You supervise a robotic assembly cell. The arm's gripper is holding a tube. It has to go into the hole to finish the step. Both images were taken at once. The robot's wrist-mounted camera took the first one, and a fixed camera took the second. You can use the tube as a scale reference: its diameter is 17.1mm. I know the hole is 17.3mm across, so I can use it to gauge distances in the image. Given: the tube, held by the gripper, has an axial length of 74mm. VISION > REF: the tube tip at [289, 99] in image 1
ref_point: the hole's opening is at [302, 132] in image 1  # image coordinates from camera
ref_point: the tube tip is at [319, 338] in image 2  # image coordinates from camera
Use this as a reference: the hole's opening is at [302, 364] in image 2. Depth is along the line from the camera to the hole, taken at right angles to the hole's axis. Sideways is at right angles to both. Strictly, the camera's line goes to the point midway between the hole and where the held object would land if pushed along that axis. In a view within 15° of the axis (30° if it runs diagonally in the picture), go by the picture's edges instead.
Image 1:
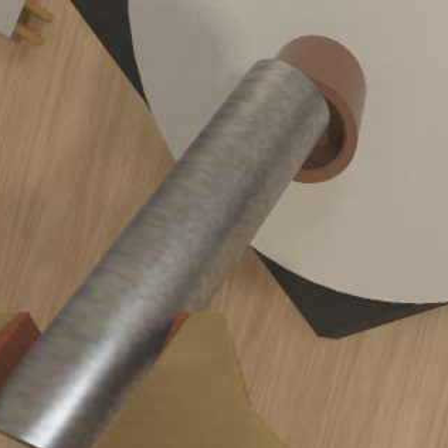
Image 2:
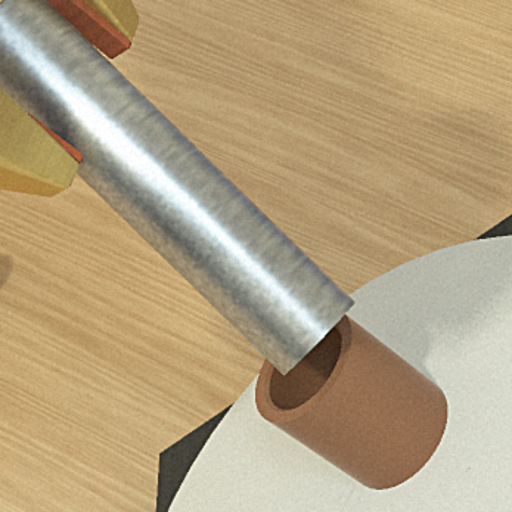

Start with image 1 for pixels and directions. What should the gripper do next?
Swing the tube's back end 11° right and 30° toward the camera, pivoting on its tip. Move the tube 5 mm right and 7 mm away from the camera. Then guide it straight in.
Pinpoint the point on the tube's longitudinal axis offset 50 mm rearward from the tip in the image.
[137, 310]
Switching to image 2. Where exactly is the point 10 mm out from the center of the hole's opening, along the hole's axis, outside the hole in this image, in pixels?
[262, 335]
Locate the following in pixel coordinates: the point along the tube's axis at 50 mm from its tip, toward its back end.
[104, 129]
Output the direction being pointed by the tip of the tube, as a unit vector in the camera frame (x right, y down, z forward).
[0.72, 0.70, 0.03]
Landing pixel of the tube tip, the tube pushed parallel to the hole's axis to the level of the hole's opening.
[337, 352]
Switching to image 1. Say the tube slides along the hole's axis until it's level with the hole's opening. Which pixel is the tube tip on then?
[293, 90]
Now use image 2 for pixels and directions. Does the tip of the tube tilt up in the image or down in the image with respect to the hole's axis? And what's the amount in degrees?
Down, 8°
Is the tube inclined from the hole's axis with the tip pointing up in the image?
No
